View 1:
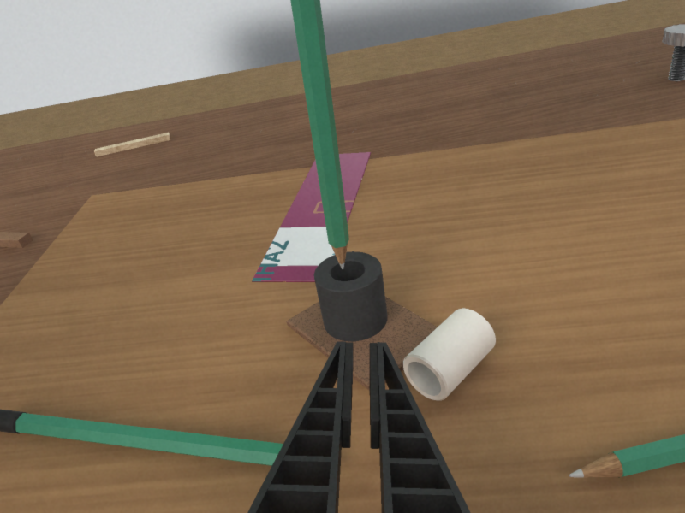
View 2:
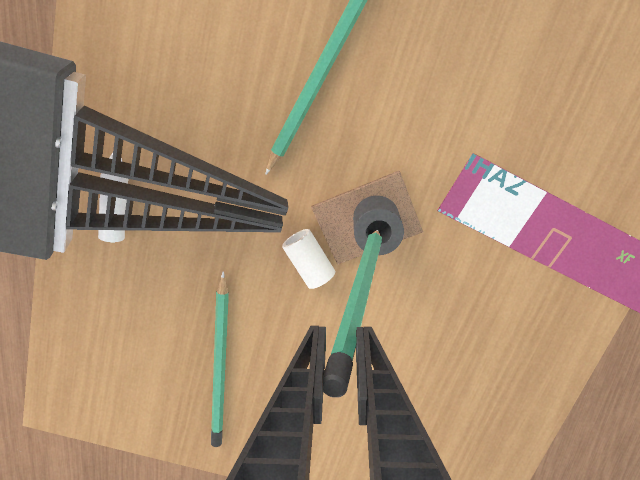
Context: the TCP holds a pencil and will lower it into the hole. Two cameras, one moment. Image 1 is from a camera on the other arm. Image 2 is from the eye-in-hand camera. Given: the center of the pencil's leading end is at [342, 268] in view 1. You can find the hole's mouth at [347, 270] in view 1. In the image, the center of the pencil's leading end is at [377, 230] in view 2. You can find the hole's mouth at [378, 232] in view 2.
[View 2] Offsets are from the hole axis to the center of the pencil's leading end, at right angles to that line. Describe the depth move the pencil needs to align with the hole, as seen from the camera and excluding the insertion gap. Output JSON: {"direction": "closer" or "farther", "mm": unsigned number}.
{"direction": "farther", "mm": 2.2}
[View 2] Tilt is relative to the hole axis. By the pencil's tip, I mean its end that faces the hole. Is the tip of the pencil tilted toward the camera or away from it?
away
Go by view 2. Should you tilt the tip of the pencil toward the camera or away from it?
toward
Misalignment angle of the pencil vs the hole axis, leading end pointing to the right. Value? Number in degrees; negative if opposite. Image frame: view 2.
9
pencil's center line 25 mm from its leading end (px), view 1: [336, 220]
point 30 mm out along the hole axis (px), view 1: [337, 206]
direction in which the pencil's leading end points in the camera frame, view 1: [0.11, 0.74, 0.66]
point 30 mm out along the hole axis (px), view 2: [382, 253]
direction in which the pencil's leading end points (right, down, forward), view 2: [0.20, -0.35, 0.92]
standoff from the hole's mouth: 0.0022 m
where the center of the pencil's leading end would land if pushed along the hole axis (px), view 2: [377, 229]
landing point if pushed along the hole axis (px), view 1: [343, 272]
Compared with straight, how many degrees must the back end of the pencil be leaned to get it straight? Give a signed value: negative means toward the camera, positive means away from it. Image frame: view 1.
+9°
